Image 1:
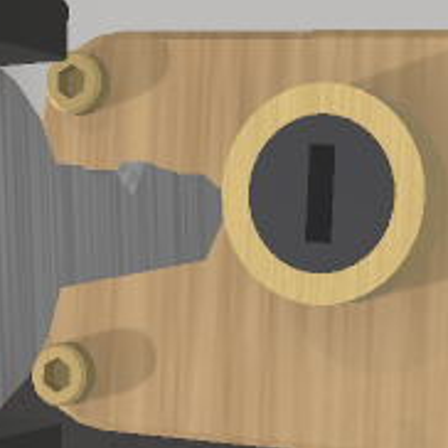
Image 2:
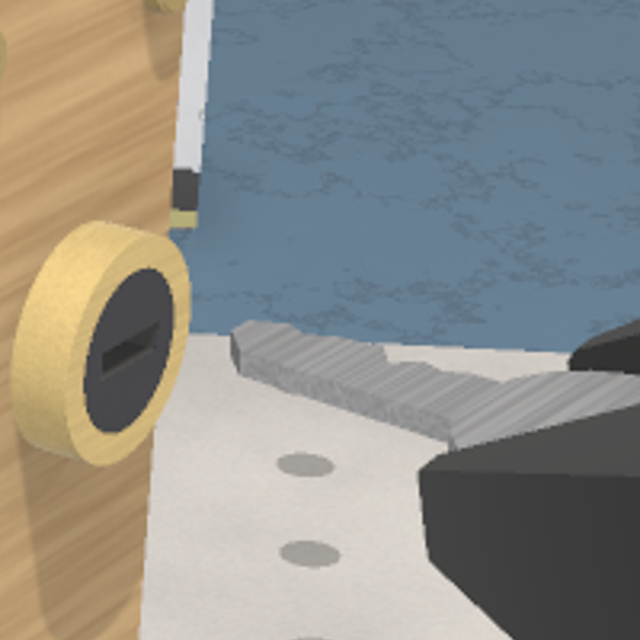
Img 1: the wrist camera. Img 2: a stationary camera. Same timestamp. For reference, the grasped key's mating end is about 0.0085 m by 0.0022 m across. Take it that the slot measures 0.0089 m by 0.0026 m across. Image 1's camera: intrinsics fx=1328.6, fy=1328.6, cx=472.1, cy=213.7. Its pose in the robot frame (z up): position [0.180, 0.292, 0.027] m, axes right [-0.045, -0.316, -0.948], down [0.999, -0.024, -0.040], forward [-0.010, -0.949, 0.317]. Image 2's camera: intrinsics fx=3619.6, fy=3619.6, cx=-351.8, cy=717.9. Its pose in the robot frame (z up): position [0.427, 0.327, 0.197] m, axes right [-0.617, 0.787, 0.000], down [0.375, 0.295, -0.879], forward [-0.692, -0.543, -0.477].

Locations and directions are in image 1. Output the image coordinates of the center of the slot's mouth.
(320, 193)

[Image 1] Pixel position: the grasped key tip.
(210, 205)

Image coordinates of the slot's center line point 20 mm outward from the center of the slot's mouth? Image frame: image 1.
(208, 183)

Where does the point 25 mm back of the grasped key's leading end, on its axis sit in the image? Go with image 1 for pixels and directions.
(18, 228)

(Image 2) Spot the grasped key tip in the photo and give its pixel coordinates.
(239, 337)

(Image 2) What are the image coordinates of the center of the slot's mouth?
(129, 351)

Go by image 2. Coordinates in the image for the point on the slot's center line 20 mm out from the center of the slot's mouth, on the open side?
(339, 409)

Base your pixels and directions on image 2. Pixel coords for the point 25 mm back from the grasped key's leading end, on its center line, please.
(504, 421)

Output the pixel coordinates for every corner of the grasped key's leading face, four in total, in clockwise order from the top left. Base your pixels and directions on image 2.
(231, 329), (249, 320), (247, 344), (229, 354)

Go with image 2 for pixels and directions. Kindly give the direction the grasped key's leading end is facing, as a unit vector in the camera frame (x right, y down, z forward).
[-0.73, -0.33, 0.60]

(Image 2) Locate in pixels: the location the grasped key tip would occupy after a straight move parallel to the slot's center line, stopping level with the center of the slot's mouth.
(122, 305)

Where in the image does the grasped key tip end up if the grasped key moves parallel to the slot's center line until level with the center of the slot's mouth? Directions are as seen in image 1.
(272, 209)

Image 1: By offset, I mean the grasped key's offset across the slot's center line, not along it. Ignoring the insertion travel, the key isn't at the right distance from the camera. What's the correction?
Bring it closer to the camera.

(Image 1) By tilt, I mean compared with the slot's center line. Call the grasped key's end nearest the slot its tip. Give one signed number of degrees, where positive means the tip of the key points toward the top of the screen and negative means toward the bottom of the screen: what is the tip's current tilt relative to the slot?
5

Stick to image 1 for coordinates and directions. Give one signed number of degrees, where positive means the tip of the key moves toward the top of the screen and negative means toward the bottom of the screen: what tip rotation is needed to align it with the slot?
-5

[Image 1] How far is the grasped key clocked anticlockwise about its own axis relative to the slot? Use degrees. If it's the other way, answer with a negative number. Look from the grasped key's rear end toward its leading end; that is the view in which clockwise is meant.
2
